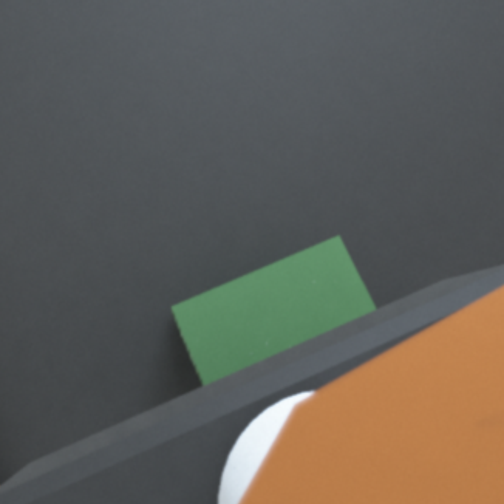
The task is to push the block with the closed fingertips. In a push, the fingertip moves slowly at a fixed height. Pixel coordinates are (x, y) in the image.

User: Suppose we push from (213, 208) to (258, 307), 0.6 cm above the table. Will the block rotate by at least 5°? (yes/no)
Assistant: no
